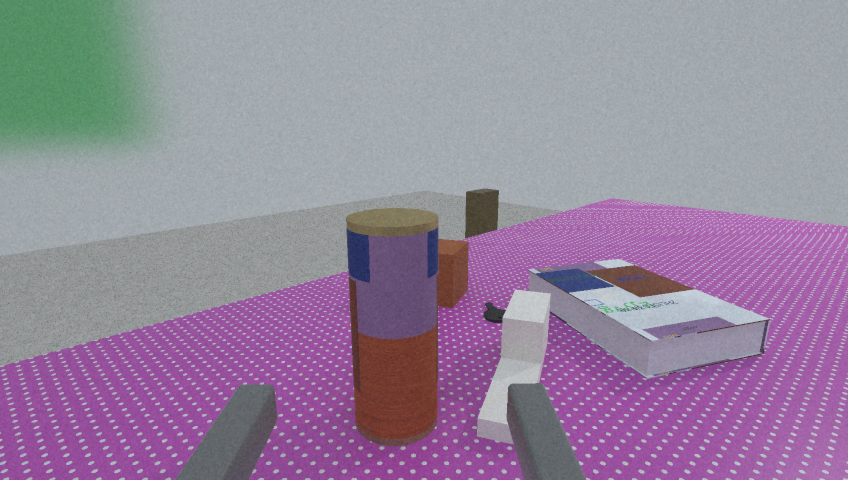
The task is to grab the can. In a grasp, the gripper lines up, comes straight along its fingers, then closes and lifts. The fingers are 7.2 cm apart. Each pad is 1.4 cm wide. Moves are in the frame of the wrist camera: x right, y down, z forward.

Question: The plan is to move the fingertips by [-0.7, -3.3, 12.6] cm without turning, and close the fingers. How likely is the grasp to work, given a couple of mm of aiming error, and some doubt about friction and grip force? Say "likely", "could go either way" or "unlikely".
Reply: likely
